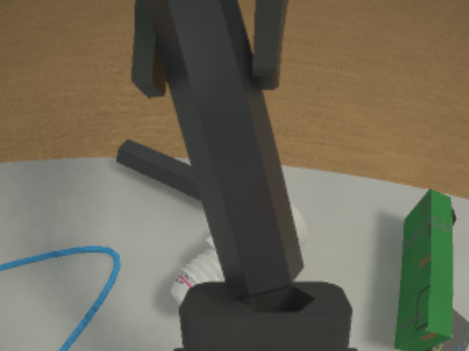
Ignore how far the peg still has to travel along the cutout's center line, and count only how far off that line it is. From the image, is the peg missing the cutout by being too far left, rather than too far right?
Yes
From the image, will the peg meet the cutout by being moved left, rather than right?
No
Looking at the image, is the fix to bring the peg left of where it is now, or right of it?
The fix is to bring it right.
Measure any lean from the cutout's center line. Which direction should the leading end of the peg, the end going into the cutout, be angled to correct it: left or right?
left
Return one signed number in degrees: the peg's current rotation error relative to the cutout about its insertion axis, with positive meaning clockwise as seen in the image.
-8
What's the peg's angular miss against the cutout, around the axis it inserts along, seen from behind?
8 degrees counterclockwise
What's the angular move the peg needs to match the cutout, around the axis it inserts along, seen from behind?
8 degrees clockwise
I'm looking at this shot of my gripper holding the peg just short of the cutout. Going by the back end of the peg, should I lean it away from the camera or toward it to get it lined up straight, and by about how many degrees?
Away from the camera, 2°
